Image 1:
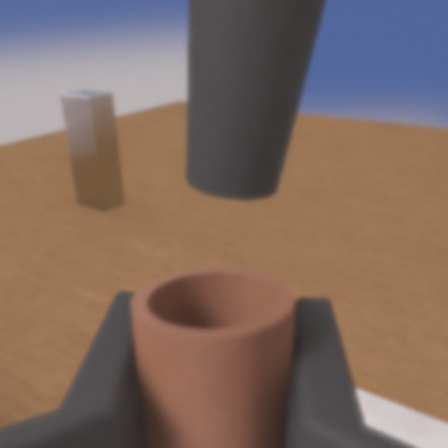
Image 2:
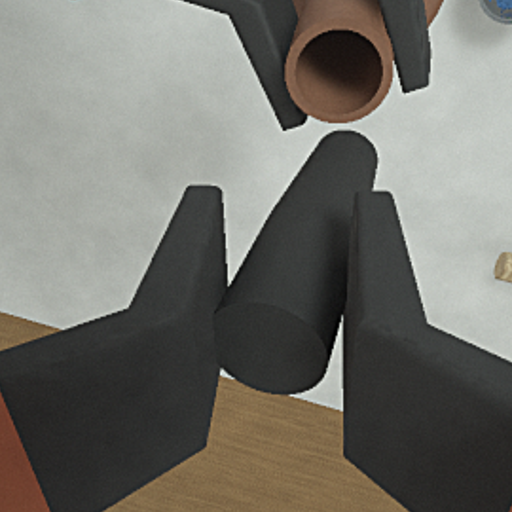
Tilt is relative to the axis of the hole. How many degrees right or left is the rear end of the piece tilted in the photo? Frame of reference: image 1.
8.0° right.
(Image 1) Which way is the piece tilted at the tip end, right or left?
Left
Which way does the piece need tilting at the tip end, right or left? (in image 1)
Right
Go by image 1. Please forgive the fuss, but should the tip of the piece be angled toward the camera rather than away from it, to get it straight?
Yes
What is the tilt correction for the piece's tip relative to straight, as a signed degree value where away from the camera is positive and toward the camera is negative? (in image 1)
-3.7°
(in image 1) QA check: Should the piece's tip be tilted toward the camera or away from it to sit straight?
The tip should be tilted 3.7° toward the camera.
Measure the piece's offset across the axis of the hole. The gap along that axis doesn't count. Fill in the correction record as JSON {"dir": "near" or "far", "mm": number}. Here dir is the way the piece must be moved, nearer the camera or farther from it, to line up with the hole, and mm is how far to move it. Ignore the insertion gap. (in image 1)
{"dir": "near", "mm": 10}
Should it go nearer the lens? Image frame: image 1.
Yes
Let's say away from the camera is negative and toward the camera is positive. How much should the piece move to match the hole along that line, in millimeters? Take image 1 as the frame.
+10 mm
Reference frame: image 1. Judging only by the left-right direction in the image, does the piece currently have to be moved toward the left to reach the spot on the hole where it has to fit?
Yes
